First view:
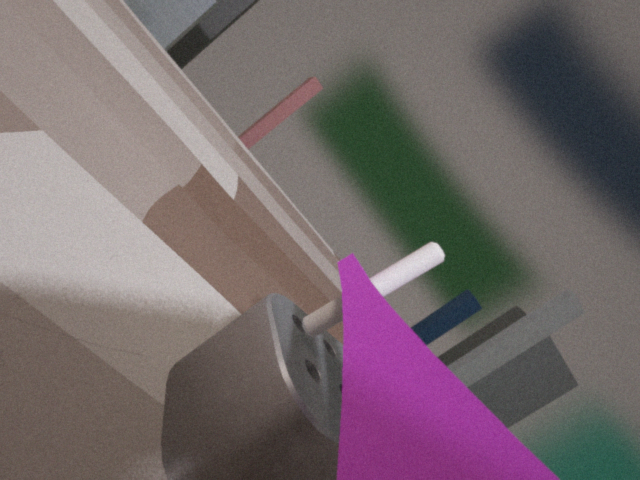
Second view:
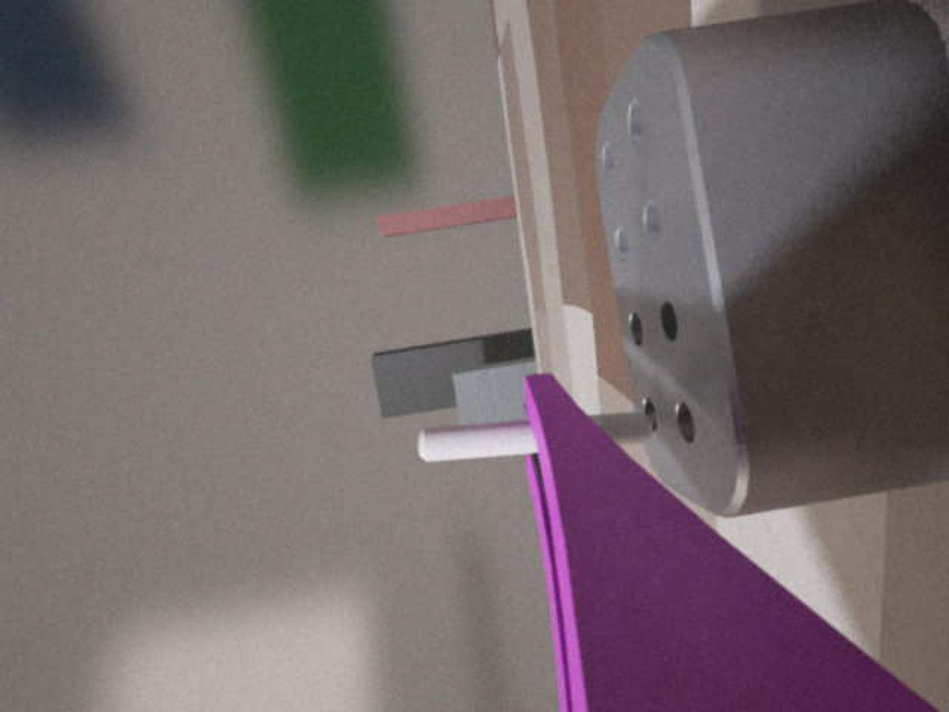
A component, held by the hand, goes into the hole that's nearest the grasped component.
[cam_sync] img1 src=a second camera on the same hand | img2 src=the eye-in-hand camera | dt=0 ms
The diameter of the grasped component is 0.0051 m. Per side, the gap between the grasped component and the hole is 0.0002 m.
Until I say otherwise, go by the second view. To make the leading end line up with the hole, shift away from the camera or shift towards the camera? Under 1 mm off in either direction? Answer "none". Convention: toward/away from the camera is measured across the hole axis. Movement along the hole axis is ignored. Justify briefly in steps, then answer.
The second view: leading end at [648, 426], hole at [649, 413]
The first view: leading end at [306, 329], hole at [299, 323]
Let g be the gap along the axis, d the offset away from the second view's camera, and s the offset downward in the second view
s ≈ 2.0 mm
In the second view it looks 0.6 mm out along the axis: 0.95 g + 0.31 d = 0.6
In the first view it looks 1.9 mm across the axis (down is positive): -0.8 d - 0.6 s = 1.9
Solving: g = 1.9 mm, d = -3.9 mm
=> away
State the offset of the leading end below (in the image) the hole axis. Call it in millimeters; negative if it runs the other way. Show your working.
Leading end at [648, 426], hole at [649, 413]
Gap along the axis ≈ 1.9 mm
Pushed straight in, it lands at [660, 424]
Its miss has a component of 12.6 px down in the image
Scale that way ≈ 6.4 px/mm
Offset = 12.6 / 6.4 = 2.0 mm
=> 2.0
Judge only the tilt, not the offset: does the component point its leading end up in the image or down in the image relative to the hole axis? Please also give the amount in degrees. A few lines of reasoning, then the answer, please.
Leading end at [648, 426]
30 mm back along its center line: [455, 442]
If it were straight, that would be at [457, 458]
The difference has a component of 16.3 px up in the image
At about 6.63 px/mm, that's 16.3 / 6.63 = 2.5 mm
Its rear end leans asin(2.5 / 30) = 5° that way, so its leading end points down in the image
=> down, 5°
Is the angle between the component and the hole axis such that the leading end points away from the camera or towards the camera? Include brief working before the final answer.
If it were straight, the component would be seen about 72° from end-on
It's seen about 70° from end-on
Its rear end leans 72 - 70 = 2° towards the camera, so its leading end points away from the camera
=> away
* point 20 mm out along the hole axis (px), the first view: [365, 276]
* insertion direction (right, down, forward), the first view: [-0.79, 0.59, 0.14]
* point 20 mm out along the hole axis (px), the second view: [528, 433]
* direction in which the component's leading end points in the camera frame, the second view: [1.00, -0.07, 0.05]
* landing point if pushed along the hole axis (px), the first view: [299, 333]
